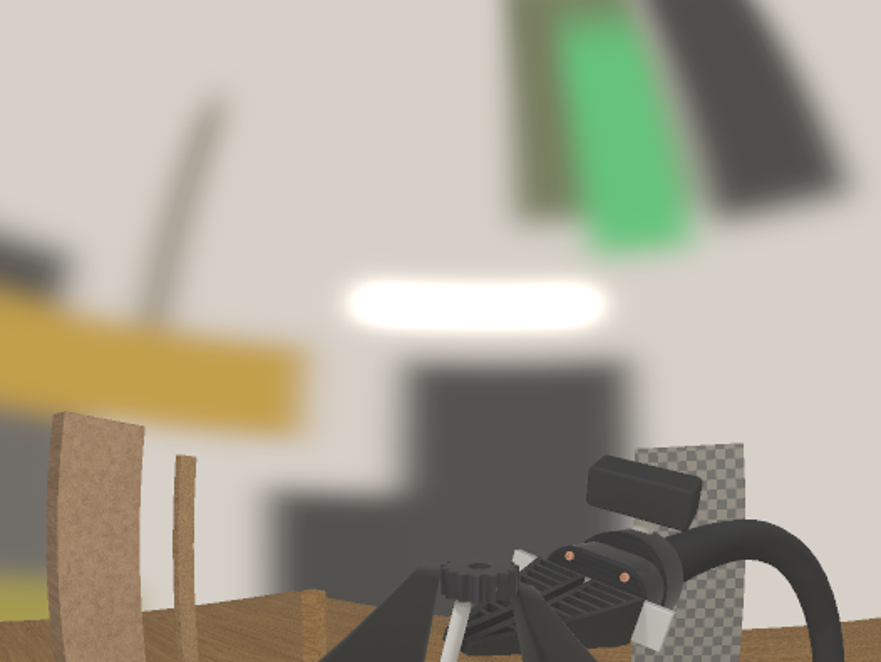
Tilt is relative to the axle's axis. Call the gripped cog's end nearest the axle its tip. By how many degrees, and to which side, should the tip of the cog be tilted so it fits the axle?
12.8° to the left
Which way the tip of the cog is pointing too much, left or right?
It points too much to the right.
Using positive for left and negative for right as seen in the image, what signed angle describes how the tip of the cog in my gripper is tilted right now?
-12.8°
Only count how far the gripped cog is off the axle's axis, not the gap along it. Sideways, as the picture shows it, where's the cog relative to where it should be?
Too far right
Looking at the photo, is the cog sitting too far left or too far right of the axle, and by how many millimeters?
Too far right, 4 mm
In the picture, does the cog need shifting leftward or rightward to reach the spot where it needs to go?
It needs shifting leftward.
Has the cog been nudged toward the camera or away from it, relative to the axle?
Toward it
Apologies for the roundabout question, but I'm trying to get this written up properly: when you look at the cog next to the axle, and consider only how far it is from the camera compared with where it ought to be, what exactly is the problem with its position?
It's too close to the camera
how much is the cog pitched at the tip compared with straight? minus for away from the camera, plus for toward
+3.6°
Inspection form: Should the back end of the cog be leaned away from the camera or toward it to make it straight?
The back end should be leaned 3.6° toward the camera.
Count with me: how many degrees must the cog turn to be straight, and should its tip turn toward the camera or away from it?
3.6 degrees, away from the camera.
